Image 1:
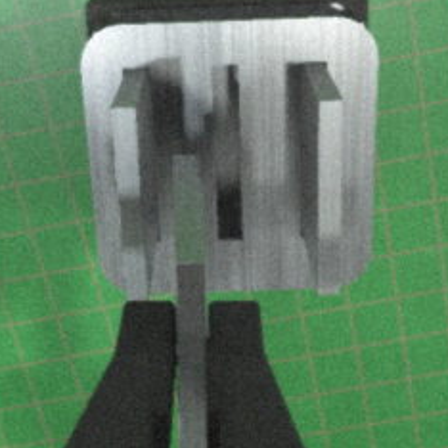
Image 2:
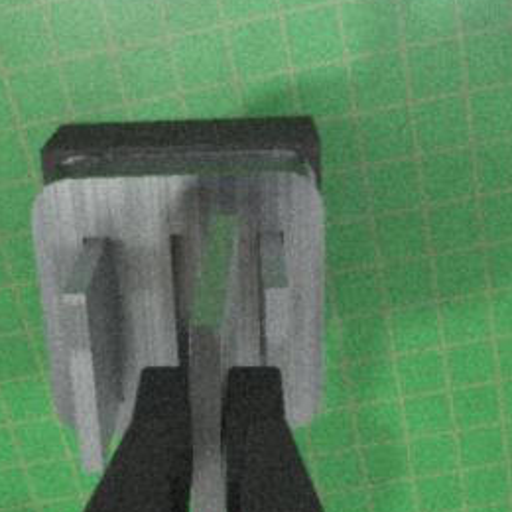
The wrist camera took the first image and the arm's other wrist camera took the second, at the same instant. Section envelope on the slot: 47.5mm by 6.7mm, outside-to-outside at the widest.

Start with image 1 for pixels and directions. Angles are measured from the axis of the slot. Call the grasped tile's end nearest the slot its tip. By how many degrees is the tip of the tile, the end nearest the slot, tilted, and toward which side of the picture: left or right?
3° to the left
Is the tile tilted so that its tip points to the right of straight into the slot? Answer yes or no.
no
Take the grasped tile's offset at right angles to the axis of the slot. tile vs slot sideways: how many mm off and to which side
9.8 mm, left
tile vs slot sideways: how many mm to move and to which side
9.8 mm, right
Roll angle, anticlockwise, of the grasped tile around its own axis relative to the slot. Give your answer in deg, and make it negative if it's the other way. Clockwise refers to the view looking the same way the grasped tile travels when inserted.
-2
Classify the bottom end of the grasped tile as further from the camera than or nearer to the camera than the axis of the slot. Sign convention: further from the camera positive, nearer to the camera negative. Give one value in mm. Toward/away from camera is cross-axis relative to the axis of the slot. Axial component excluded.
14.4
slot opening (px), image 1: [227, 155]
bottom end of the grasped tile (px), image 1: [185, 247]
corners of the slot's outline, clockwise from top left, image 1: [211, 65], [238, 64], [242, 239], [217, 240]
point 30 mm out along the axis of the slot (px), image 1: [229, 199]
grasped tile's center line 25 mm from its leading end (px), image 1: [188, 298]
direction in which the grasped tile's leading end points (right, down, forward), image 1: [-0.05, -0.36, 0.93]
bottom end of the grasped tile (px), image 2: [225, 310]
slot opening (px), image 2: [188, 319]
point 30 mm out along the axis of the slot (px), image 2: [181, 376]
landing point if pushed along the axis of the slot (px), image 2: [226, 269]
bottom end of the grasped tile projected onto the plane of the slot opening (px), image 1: [188, 207]
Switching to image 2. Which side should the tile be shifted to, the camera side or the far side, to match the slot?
The far side, 14.9 mm.
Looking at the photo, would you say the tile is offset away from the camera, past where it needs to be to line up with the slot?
No
